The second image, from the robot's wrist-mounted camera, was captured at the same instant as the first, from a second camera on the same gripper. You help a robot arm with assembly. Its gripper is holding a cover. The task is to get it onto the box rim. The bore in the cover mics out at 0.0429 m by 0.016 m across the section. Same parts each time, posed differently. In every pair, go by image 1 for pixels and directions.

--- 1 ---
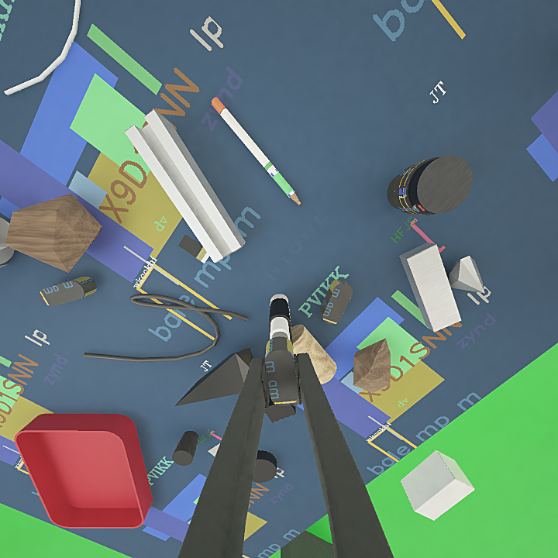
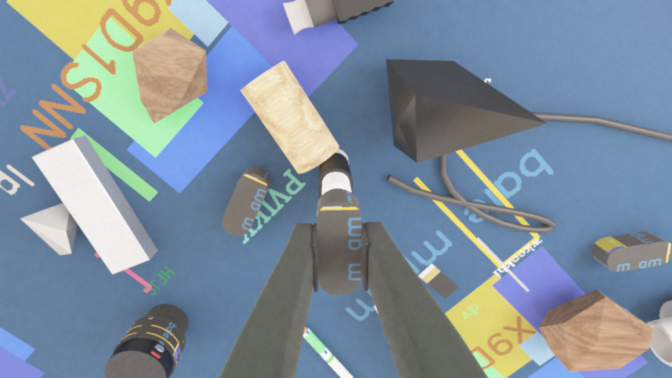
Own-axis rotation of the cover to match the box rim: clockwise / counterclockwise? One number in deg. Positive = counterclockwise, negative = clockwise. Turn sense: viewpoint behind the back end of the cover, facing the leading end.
0.0

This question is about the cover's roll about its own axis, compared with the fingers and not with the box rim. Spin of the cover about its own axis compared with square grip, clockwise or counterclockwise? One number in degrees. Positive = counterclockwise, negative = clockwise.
0.0

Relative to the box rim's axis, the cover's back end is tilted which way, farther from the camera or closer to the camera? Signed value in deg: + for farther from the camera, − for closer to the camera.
0.0

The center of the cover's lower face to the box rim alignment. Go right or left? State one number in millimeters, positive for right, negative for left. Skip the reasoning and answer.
0.0
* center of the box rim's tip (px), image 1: (281, 351)

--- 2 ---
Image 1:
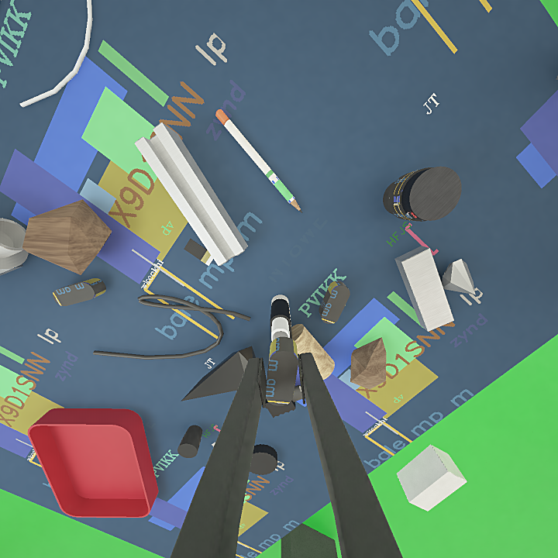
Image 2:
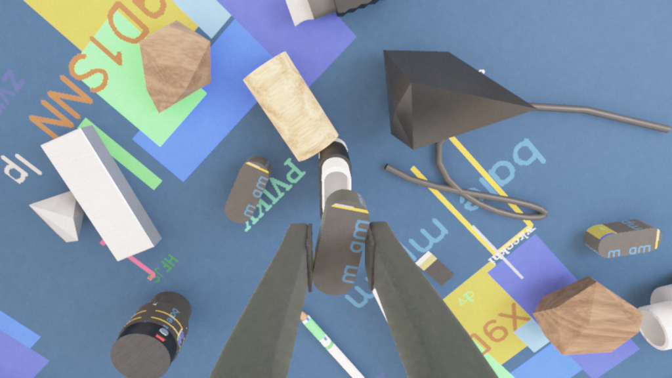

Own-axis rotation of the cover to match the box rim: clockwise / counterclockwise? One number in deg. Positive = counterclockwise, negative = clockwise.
12.8

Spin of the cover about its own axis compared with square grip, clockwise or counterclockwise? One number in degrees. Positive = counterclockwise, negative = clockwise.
-12.8

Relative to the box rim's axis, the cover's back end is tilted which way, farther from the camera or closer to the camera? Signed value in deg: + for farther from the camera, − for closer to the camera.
0.9

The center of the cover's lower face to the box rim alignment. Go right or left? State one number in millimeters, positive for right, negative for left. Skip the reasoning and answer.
0.6
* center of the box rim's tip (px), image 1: (282, 349)

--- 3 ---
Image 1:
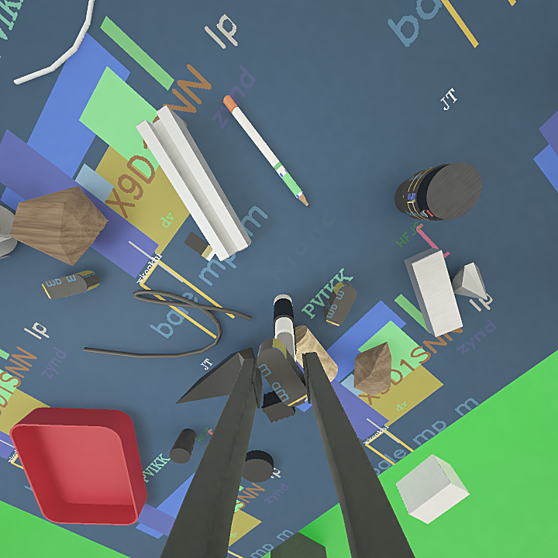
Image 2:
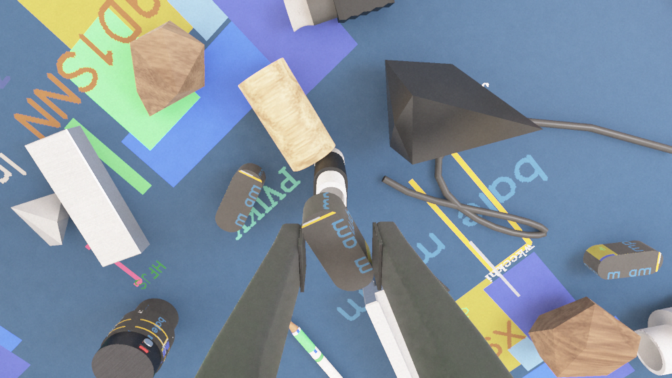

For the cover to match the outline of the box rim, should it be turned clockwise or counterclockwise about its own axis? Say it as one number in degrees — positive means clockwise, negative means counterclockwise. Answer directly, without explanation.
28.4

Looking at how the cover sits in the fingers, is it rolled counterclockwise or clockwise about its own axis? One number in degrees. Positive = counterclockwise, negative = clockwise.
26.4

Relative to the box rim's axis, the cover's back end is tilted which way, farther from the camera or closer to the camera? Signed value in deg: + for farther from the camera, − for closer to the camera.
-8.5

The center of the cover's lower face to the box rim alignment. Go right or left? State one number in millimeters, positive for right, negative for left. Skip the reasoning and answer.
3.1
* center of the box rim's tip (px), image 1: (285, 351)
